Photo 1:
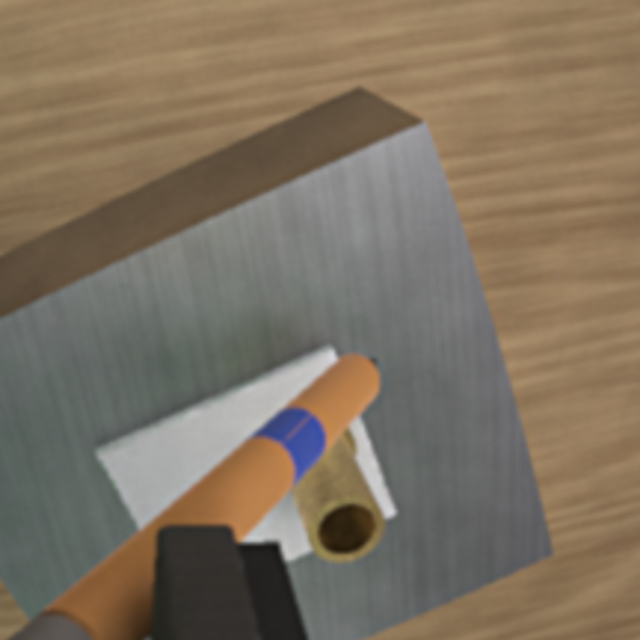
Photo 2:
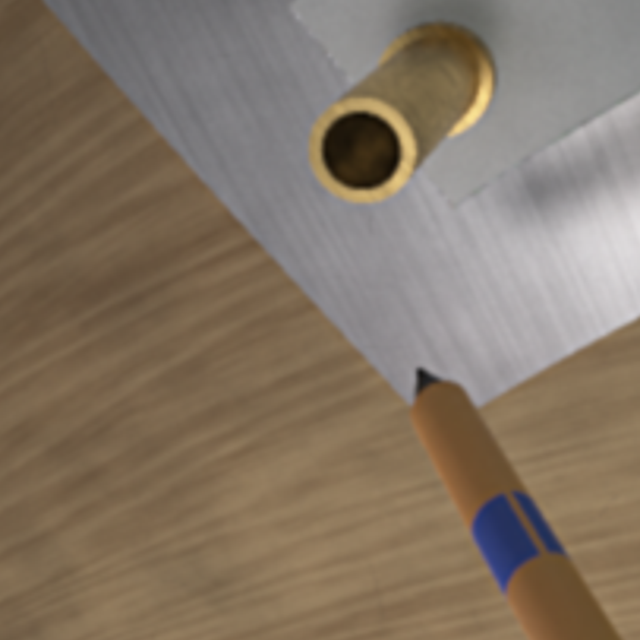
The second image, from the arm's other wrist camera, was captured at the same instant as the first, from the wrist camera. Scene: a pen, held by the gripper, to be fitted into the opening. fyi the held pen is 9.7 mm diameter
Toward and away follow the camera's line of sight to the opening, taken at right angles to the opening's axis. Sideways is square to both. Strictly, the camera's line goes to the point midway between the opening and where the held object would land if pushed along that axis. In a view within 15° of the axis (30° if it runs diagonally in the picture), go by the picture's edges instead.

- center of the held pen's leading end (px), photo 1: (373, 361)
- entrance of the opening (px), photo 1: (346, 529)
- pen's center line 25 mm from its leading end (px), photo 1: (333, 400)
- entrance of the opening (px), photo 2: (360, 151)
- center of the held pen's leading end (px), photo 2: (418, 370)
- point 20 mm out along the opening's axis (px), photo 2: (304, 209)
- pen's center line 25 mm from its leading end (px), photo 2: (463, 449)
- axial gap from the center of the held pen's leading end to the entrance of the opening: 0.4 mm
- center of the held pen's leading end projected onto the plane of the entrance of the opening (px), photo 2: (419, 368)
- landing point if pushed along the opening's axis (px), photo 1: (372, 360)

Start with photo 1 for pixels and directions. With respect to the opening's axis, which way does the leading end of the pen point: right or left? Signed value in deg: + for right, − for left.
25

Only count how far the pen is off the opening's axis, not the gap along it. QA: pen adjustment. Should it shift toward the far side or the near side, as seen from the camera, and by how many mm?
Far side, 33.3 mm

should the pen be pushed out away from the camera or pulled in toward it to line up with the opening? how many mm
pushed out away from the camera, 33.3 mm

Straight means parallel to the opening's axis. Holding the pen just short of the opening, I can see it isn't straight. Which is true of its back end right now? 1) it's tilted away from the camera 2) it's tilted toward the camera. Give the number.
2

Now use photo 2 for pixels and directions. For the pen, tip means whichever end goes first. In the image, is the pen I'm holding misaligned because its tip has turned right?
No

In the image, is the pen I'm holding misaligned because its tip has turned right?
No
